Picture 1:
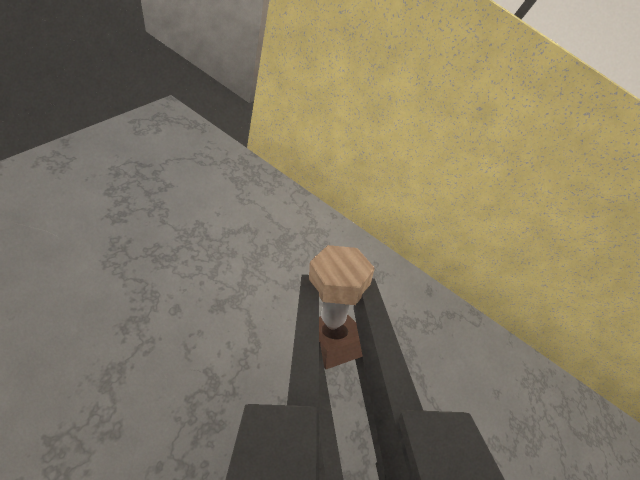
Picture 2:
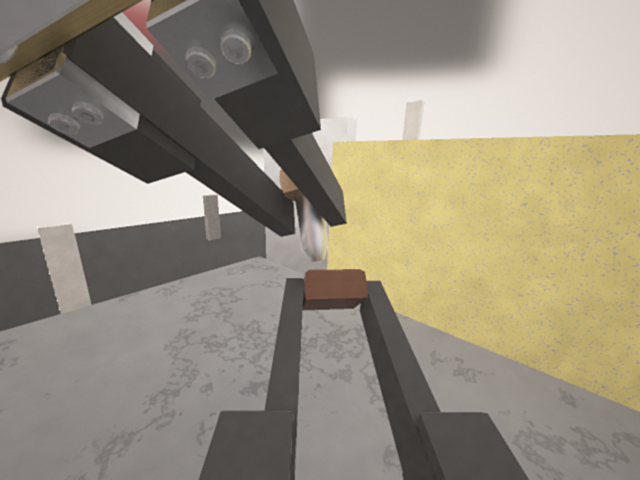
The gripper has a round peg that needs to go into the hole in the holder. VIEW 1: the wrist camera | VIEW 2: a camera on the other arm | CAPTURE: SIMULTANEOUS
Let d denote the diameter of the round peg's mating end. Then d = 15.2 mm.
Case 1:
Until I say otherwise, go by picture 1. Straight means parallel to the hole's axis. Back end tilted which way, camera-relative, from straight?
Toward the camera.

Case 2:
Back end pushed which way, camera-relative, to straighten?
Away from the camera.

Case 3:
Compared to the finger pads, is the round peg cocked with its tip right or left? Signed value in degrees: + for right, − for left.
0

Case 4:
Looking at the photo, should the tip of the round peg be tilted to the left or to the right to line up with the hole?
To the right.

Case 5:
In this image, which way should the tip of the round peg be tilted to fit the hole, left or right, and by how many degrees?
Right, 3 degrees

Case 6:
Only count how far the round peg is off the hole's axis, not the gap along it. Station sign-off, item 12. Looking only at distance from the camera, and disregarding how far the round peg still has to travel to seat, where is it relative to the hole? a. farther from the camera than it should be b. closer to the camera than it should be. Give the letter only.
b

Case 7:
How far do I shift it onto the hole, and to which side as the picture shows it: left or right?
2 mm to the right

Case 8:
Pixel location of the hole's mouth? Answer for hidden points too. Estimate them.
[334, 330]

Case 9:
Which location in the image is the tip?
[332, 324]

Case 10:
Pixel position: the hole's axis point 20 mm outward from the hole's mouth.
[337, 303]

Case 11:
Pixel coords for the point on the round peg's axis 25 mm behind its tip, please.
[336, 298]

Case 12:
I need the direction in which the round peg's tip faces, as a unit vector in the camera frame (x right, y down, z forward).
[-0.06, 0.78, 0.63]

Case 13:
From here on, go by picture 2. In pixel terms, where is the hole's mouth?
[325, 275]

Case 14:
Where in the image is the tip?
[317, 261]

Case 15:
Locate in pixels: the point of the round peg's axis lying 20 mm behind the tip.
[312, 226]

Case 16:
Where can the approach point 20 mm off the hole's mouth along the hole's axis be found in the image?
[322, 242]

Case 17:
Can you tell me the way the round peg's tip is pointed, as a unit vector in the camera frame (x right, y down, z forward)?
[0.16, 0.98, -0.08]

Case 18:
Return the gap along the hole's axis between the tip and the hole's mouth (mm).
8

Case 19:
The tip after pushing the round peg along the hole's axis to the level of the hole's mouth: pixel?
[318, 273]

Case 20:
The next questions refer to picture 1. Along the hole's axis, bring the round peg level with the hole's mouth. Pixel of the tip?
[331, 334]

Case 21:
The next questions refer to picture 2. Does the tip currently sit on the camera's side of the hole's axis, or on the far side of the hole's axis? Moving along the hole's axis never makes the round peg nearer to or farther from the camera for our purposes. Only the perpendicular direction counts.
camera's side

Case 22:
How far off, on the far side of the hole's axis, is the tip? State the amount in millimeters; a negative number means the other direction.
-3
